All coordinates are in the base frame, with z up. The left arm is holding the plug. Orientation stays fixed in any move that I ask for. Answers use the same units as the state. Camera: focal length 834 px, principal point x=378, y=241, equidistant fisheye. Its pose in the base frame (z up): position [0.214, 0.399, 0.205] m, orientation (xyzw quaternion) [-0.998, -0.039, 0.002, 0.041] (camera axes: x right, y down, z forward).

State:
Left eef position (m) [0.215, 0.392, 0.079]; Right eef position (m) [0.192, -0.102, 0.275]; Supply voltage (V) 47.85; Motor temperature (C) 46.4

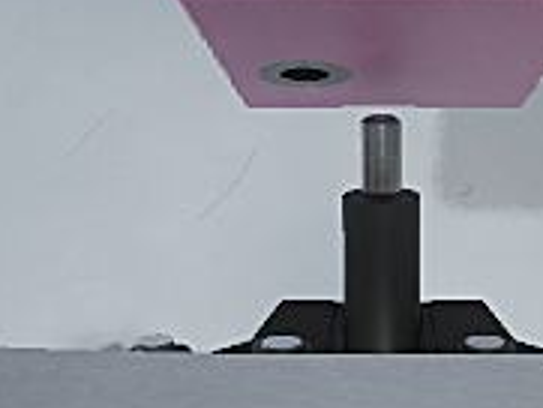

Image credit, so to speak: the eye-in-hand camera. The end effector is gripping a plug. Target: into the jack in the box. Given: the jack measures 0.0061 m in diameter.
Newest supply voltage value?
47.85 V
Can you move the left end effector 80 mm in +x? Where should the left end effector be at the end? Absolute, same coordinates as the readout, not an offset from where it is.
[0.295, 0.392, 0.079]
